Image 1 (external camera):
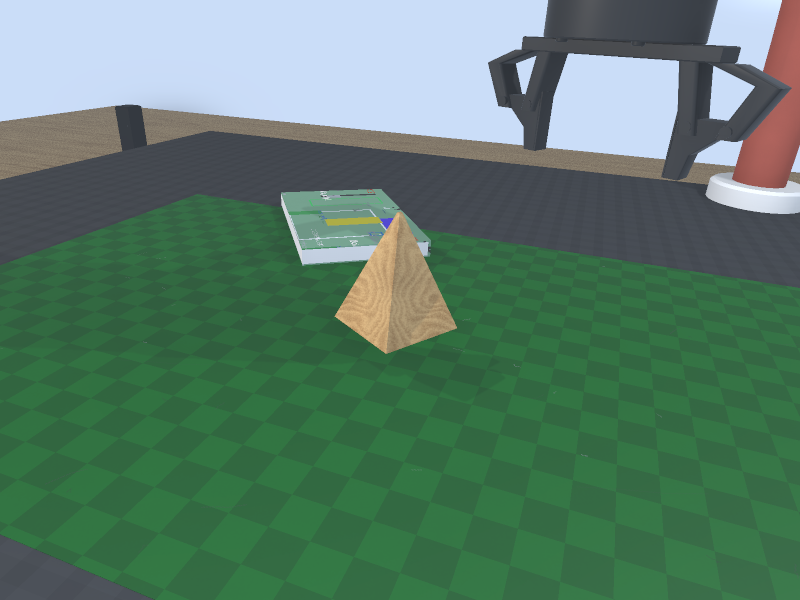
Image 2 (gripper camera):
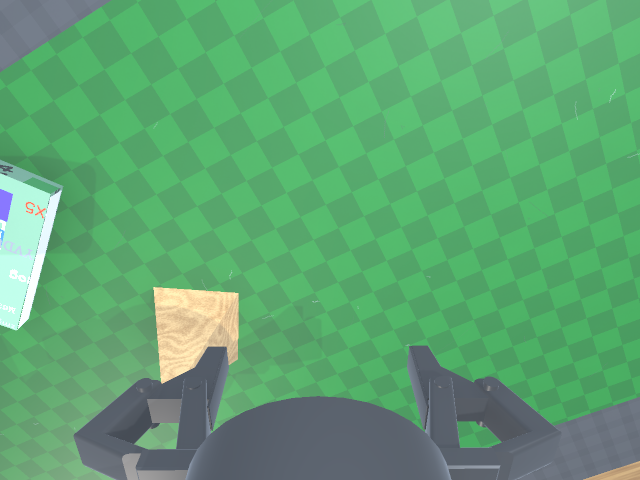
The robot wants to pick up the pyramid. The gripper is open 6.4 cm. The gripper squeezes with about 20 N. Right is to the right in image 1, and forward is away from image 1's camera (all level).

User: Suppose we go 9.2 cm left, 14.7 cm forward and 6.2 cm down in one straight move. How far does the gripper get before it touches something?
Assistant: All the way
